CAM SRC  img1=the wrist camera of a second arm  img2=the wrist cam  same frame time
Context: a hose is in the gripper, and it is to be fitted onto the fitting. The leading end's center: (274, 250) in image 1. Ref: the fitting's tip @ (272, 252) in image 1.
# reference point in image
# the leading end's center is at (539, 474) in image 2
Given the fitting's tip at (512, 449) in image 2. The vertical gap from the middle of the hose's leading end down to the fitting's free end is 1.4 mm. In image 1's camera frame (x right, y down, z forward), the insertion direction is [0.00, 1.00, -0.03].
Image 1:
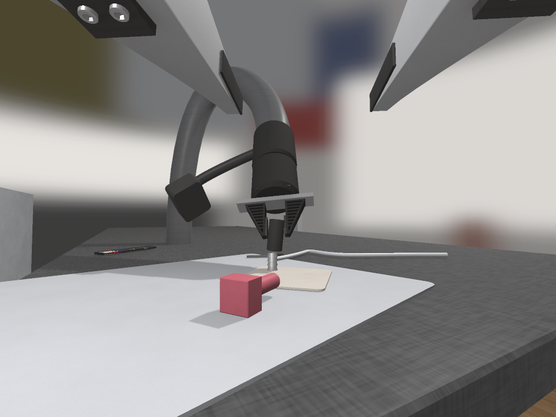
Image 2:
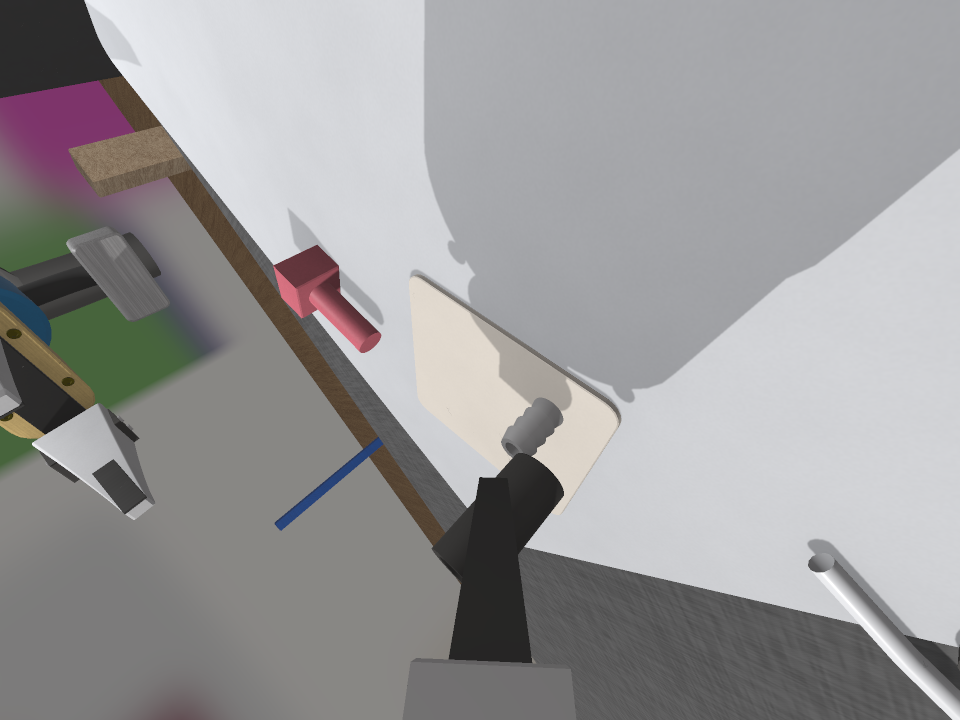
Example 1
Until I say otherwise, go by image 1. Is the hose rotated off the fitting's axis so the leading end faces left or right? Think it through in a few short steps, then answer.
Leading end at (274, 250)
30 mm back along its center line: (277, 221)
If it were straight, that would be at (274, 221)
The difference has a component of 2.6 px right
At about 0.94 px/mm, that's 2.6 / 0.94 = 2.8 mm
Its back end leans asin(2.8 / 30) = 5° that way, so its leading end points left
Answer: left
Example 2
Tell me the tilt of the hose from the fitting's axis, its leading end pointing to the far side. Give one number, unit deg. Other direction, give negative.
+2
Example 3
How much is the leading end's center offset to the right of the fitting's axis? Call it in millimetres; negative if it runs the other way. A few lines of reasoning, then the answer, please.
Leading end at (274, 250), fitting at (272, 252)
Gap along the axis ≈ 1.4 mm
Pushed straight on, it lands at (274, 251)
Its miss has a component of 1.8 px right
Scale that way ≈ 0.96 px/mm
Offset = 1.8 / 0.96 = 1.9 mm
Answer: +1.9
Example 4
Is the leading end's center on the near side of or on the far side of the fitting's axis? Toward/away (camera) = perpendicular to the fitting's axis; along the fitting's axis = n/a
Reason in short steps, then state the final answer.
Image 1: leading end at (274, 250), fitting at (272, 252)
Image 2: leading end at (539, 474), fitting at (512, 449)
Let g be the gap along the axis, d the offset away from image 1's camera, and s the offset to the right in image 1
s ≈ 1.8 mm
In image 1 it looks 2.6 mm out along the axis: 0.99 g + 0.13 d = 2.6
In image 2 it looks 9.6 mm across the axis (right is positive): 0.88 d + 0.48 s = 9.6
Solving: g = 1.3 mm, d = 9.9 mm
Answer: far side
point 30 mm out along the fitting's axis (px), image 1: (272, 223)
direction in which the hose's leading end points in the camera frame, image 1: [-0.10, 1.00, 0.01]
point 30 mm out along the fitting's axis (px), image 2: (437, 531)
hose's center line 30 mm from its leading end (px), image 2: (463, 566)
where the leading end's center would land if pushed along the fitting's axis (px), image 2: (542, 471)
